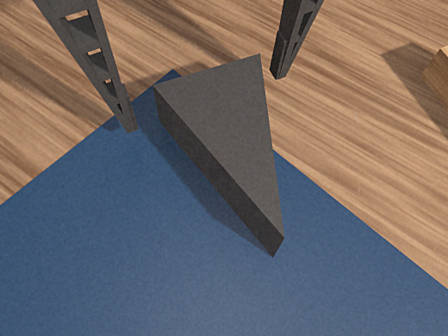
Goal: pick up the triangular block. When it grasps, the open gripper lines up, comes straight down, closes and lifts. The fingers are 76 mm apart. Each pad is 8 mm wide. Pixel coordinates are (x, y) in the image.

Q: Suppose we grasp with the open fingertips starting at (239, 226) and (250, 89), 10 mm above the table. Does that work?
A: No
